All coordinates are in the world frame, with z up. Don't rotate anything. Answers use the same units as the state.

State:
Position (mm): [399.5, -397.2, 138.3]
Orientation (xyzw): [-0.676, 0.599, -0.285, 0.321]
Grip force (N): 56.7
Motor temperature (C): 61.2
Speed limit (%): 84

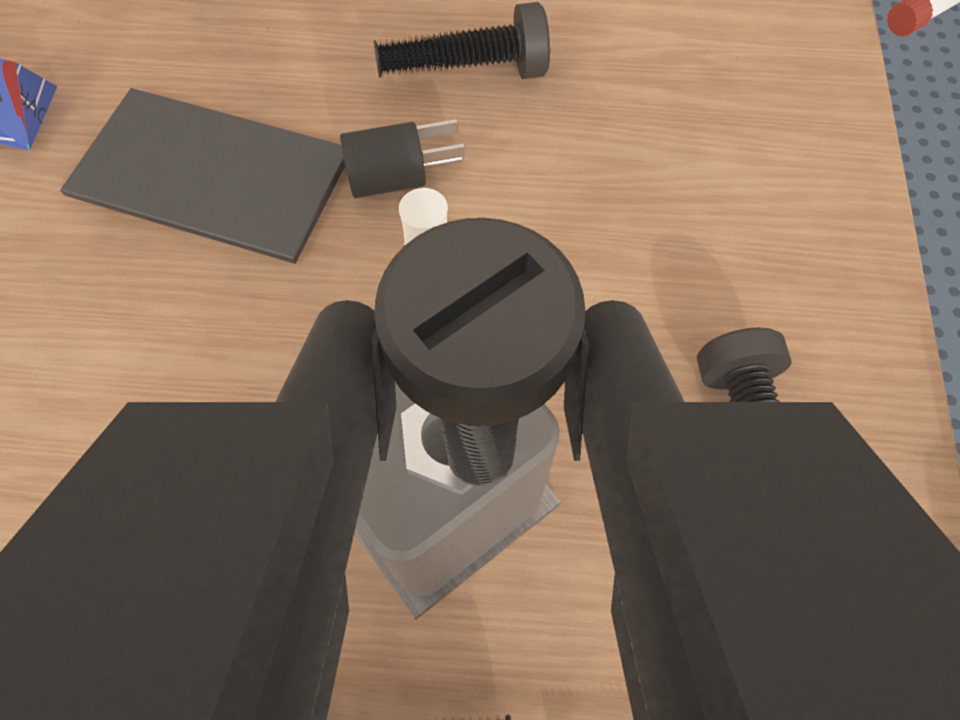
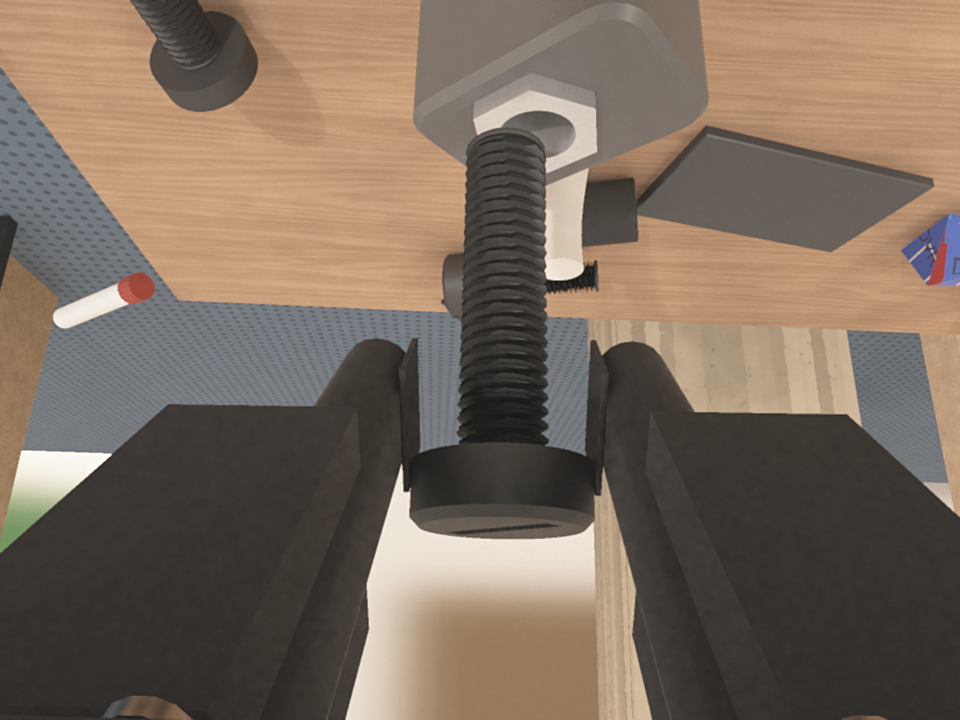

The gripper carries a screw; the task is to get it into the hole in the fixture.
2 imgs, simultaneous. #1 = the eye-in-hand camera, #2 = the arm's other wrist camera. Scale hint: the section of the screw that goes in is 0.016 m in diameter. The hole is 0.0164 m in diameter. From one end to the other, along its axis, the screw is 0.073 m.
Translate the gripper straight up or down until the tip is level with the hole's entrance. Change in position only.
[0.0, 0.0, -9.6]
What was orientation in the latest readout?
[-0.676, 0.599, -0.285, 0.321]
